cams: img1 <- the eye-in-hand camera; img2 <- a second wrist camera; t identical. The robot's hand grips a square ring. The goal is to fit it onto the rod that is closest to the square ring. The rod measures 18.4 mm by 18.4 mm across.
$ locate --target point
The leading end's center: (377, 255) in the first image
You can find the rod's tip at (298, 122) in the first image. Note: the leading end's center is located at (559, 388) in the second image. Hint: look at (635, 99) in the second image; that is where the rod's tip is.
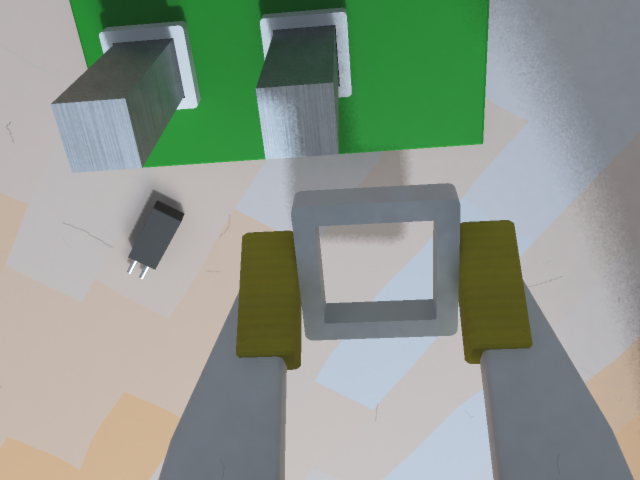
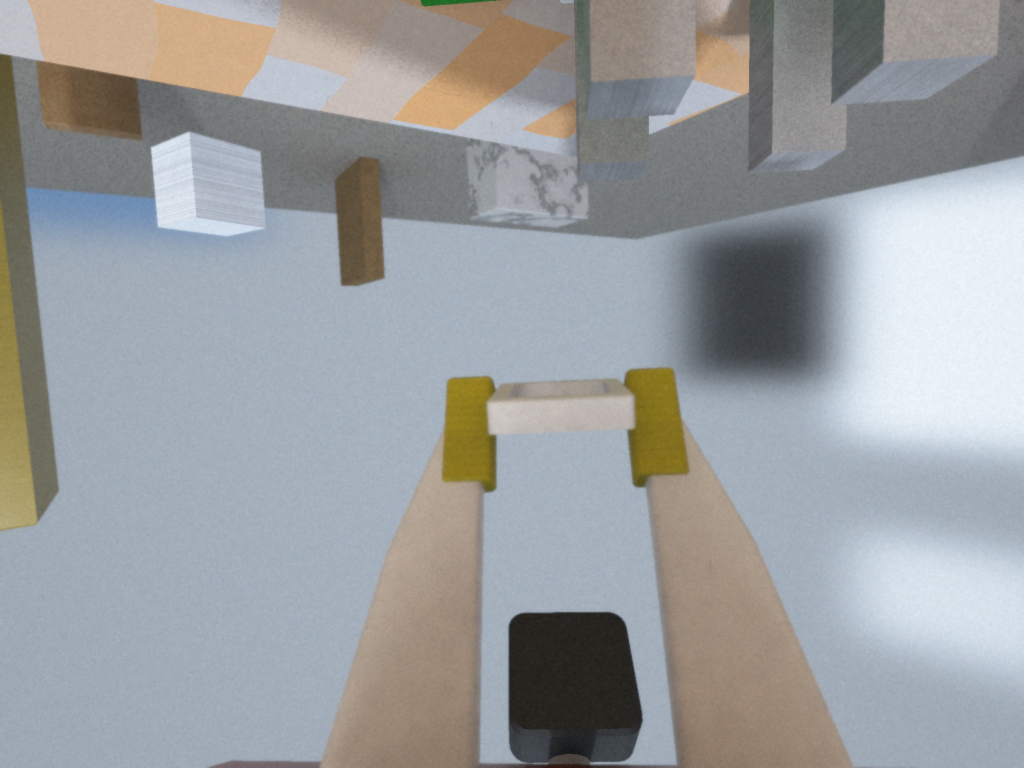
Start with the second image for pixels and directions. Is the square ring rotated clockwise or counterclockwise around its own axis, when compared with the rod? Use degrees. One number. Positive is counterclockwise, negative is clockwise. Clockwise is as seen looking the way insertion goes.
0
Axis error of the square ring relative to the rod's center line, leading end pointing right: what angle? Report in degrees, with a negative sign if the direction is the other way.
-1
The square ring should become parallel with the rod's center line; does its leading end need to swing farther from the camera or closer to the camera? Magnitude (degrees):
Farther, 2°
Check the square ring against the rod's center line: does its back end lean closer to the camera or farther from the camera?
Farther
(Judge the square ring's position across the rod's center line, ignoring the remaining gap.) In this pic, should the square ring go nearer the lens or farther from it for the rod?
Farther
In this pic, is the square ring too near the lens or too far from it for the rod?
Too near
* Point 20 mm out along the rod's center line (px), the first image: (293, 156)
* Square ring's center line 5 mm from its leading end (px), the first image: (377, 271)
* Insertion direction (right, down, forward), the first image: [0.02, -0.52, 0.85]
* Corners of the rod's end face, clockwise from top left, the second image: (591, 81), (695, 74), (674, 114), (585, 120)
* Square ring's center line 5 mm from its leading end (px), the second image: (560, 412)
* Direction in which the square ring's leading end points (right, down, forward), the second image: [-0.06, -0.99, -0.12]
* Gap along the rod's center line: 56 mm
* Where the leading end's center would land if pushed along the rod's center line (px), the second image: (552, 97)
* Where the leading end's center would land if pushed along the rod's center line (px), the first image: (365, 131)
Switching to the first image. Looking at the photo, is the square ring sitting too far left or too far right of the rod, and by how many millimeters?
Too far right, 16 mm
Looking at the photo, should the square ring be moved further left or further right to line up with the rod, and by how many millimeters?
Further left, 16 mm
